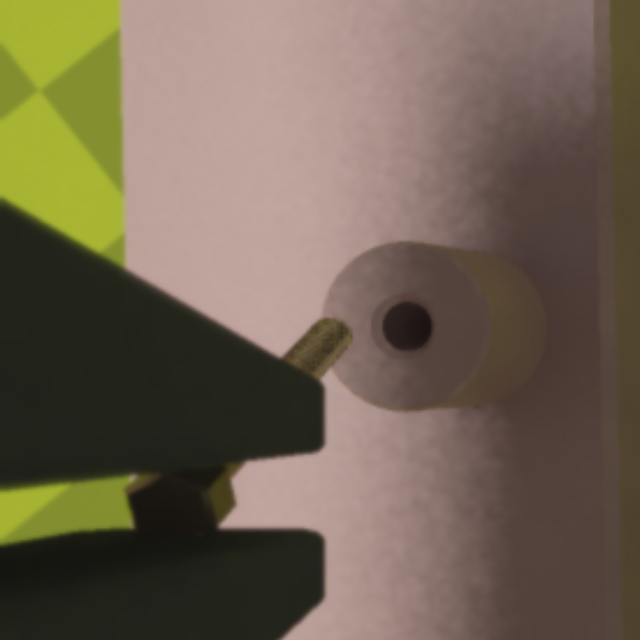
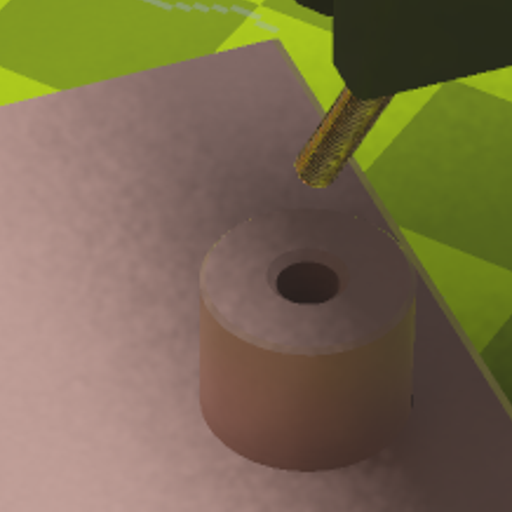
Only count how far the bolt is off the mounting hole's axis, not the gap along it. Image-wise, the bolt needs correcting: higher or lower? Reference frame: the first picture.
Higher
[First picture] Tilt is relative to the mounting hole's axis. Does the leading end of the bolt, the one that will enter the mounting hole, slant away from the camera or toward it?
away
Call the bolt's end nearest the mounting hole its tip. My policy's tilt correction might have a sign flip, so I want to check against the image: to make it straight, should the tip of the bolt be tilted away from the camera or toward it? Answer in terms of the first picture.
The tip should be tilted toward the camera.
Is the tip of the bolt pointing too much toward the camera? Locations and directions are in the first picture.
No
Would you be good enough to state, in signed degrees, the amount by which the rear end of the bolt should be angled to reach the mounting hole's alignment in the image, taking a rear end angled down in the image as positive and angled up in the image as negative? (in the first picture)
-25°
